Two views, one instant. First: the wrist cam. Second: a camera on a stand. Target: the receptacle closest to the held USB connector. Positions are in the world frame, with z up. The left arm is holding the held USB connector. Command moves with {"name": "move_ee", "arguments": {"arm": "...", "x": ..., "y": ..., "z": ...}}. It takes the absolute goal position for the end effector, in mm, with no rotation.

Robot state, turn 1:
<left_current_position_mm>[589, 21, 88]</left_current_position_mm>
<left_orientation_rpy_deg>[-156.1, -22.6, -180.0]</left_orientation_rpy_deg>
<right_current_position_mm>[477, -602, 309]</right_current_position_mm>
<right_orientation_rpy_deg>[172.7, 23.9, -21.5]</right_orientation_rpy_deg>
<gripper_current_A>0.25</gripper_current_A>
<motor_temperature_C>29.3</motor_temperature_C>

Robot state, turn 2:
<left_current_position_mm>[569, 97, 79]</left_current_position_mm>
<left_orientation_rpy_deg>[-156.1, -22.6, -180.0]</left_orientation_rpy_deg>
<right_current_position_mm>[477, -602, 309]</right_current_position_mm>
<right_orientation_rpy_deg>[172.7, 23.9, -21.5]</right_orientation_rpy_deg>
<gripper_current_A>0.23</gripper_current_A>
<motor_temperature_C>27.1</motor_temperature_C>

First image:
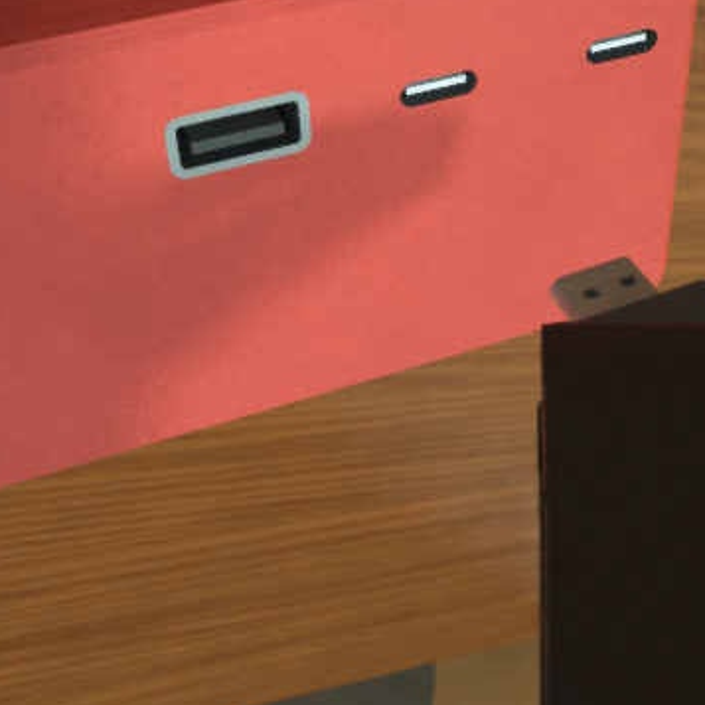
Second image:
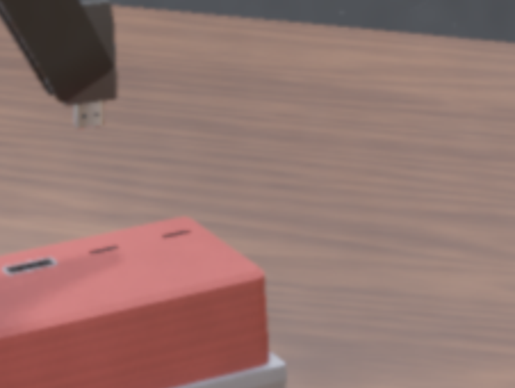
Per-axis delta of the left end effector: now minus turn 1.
[-20, 76, -9]
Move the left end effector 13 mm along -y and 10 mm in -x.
{"name": "move_ee", "arguments": {"arm": "left", "x": 559, "y": 84, "z": 79}}
